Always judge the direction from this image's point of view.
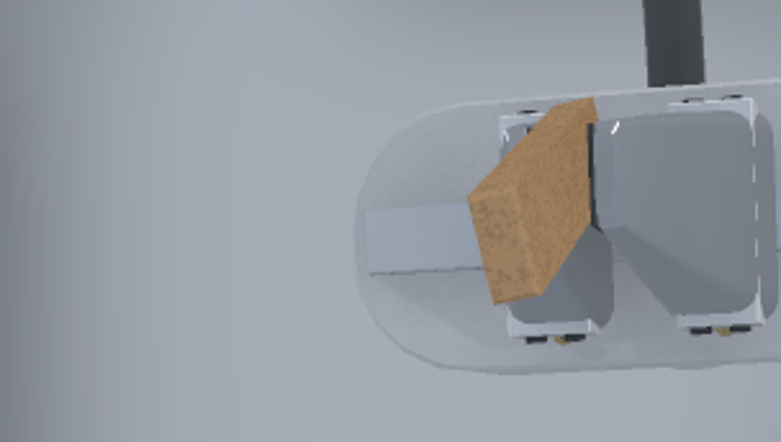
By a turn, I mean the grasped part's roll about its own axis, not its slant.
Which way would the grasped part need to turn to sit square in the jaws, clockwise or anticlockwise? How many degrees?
clockwise, 9°

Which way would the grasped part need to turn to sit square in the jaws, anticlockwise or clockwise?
clockwise
